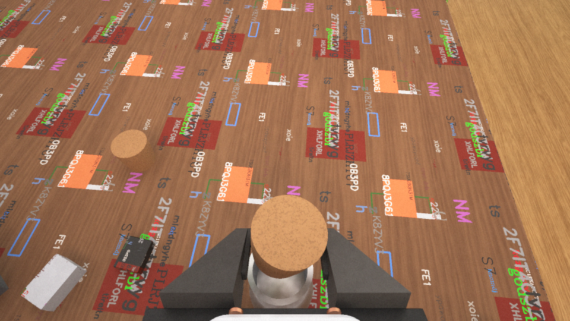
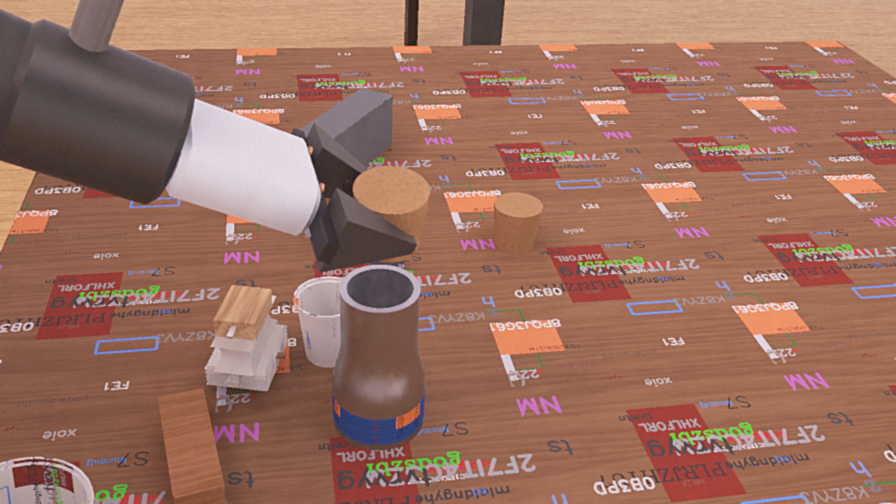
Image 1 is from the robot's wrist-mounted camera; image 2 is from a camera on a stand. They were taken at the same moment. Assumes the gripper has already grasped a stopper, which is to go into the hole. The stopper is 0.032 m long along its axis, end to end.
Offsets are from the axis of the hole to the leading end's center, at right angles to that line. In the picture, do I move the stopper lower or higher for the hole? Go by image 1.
Move it lower in the picture.

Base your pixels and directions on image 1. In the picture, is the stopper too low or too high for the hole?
It's too high in the picture.

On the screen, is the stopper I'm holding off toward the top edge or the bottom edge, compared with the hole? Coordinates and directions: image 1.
top

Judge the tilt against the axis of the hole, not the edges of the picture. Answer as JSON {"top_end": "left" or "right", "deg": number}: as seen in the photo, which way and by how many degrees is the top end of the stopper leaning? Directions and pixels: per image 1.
{"top_end": "right", "deg": 9}

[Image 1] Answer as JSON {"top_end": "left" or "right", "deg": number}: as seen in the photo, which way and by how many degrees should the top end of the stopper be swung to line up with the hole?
{"top_end": "left", "deg": 9}
